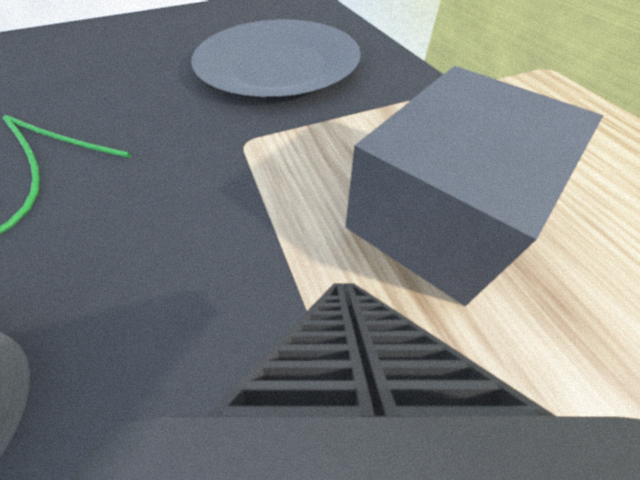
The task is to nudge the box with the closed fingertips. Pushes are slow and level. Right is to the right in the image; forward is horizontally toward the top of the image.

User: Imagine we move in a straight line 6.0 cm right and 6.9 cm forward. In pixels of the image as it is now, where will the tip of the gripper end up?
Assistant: (442, 186)

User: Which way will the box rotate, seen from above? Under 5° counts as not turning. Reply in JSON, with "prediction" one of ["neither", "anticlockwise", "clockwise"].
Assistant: {"prediction": "neither"}

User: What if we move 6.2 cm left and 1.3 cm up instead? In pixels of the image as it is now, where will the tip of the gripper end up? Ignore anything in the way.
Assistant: (192, 285)

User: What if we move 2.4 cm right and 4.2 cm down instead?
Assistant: (382, 328)
